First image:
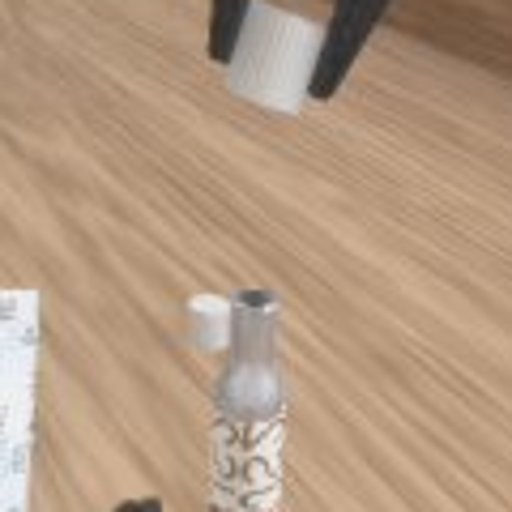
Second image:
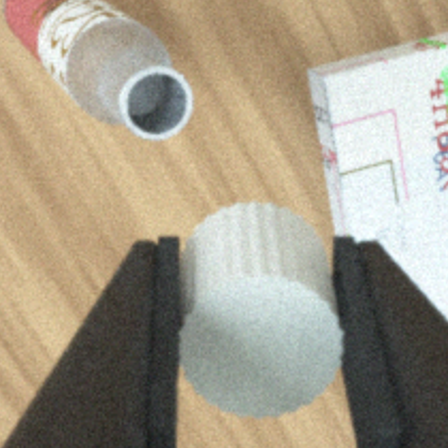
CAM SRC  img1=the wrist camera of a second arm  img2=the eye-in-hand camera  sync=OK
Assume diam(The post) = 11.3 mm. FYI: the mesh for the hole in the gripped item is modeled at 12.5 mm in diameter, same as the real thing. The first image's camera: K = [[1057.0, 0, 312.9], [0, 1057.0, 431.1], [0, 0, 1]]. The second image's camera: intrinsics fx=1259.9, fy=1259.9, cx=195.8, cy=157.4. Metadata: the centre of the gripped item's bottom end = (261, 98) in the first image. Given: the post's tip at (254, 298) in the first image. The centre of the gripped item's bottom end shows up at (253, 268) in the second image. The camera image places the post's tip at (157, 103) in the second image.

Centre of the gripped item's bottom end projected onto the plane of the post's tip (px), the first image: (252, 277)
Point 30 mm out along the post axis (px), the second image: (214, 151)
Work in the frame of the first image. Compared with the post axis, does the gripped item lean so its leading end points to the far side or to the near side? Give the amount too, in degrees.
Near side, 8°
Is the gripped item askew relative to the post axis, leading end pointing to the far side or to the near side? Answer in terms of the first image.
Near side
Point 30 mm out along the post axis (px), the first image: (261, 171)
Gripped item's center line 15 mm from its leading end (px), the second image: (259, 333)
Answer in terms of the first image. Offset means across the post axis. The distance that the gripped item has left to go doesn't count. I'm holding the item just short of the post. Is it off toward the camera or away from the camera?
It's off away from the camera.
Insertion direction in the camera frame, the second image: [-0.27, -0.24, 0.93]
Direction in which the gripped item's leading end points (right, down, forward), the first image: [-0.34, 0.86, 0.38]
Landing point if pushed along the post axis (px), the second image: (165, 177)
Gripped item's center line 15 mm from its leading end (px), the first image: (284, 29)
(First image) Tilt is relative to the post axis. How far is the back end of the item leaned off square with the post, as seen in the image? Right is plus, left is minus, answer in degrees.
16°
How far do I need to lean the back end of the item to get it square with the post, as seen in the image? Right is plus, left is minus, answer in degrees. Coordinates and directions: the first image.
-16°
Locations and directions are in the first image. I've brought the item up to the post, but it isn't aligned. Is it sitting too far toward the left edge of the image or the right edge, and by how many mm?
The left edge, 0.8 mm
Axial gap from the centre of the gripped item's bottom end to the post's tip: 42.3 mm
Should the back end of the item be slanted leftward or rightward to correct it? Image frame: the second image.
It should be slanted rightward.
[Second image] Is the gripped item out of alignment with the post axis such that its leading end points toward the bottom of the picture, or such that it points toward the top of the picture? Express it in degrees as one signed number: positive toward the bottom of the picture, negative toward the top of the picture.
-8
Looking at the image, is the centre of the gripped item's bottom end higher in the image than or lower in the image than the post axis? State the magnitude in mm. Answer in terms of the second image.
Lower, 11.4 mm
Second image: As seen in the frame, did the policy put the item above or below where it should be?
Below
